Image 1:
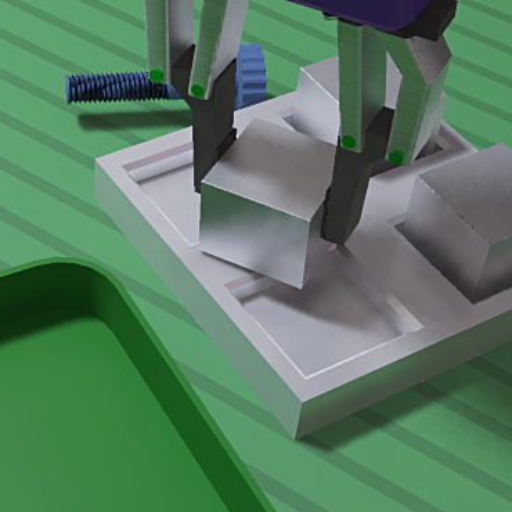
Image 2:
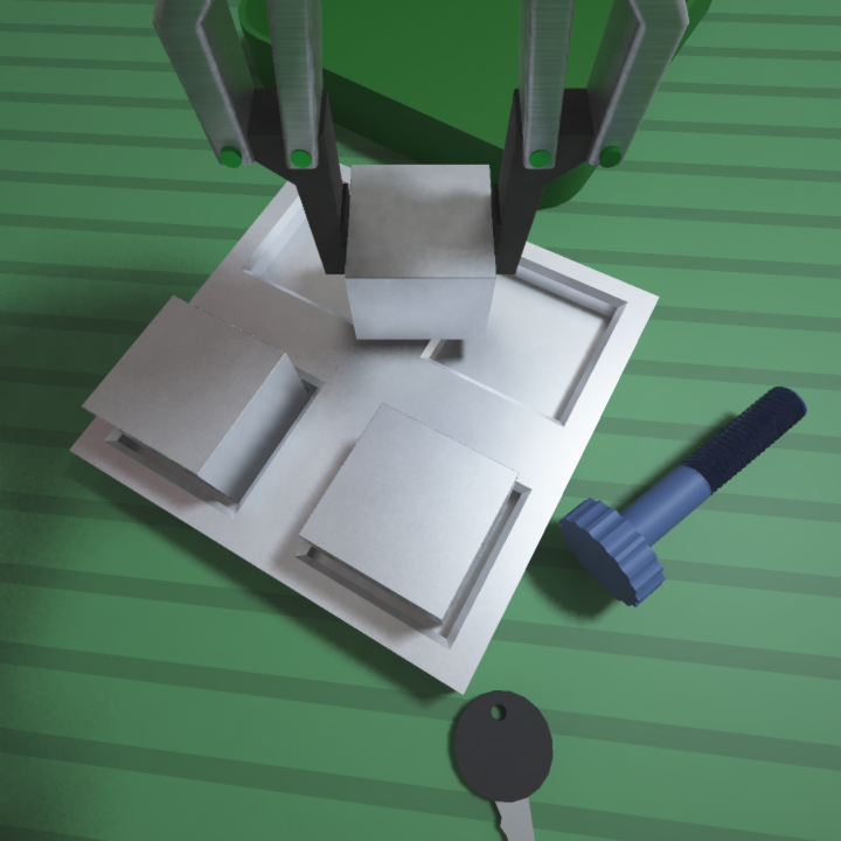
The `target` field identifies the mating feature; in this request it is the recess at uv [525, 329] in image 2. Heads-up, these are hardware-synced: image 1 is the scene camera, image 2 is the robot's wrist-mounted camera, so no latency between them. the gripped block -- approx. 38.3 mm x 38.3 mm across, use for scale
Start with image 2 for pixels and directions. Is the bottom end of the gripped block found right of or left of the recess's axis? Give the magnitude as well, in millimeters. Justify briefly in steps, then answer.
Lower end at [420, 286], recess at [525, 329]
Gap along the axis ≈ 2.7 mm
Pushed straight in, it lands at [420, 291]
Its miss has a component of 106.8 px left
Scale that way ≈ 3.22 px/mm
Offset = 106.8 / 3.22 = 33.2 mm
So: Left, 33.2 mm

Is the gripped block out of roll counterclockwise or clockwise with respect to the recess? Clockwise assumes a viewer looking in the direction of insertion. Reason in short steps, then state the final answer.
Across its lower end, its midline runs from [359, 286] to [481, 286]
Matched to the recess, that would run from [368, 261] to [474, 312]
So it's rolled about 30° counterclockwise
So: Counterclockwise

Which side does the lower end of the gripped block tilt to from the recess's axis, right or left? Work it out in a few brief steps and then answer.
Lower end at [420, 286]
30 mm back along its center line: [420, 218]
If it were straight, that would be at [415, 220]
The difference has a component of 4.6 px right
At about 3.76 px/mm, that's 4.6 / 3.76 = 1.2 mm
Its top leans asin(1.2 / 30) = 2° that way, so its lower end points left
So: Left

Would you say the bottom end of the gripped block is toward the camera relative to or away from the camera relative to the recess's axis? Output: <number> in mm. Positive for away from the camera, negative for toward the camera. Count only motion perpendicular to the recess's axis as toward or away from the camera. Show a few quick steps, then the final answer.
Image 2: lower end at [420, 286], recess at [525, 329]
Image 1: lower end at [274, 235], recess at [211, 184]
Let g be the gap along the axis, d the offset away from image 2's camera, and s the offset to the right in image 2
s ≈ -33.2 mm
In image 2 it looks 6.0 mm out along the axis: 0.52 g + 0.84 d + 0.15 s = 6.0
In image 1 it looks -14.9 mm out along the axis: 0.76 g - 0.57 d + 0.32 s = -14.9
Solving: g = 2.9 mm, d = 11.3 mm
So: 11.3
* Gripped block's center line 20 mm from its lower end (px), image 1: [278, 190]
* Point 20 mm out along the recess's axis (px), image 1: [215, 140]
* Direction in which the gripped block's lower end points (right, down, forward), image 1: [0.00, 0.68, 0.73]
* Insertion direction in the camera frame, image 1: [-0.05, 0.68, 0.73]
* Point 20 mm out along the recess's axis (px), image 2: [534, 291]
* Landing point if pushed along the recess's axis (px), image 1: [273, 241]
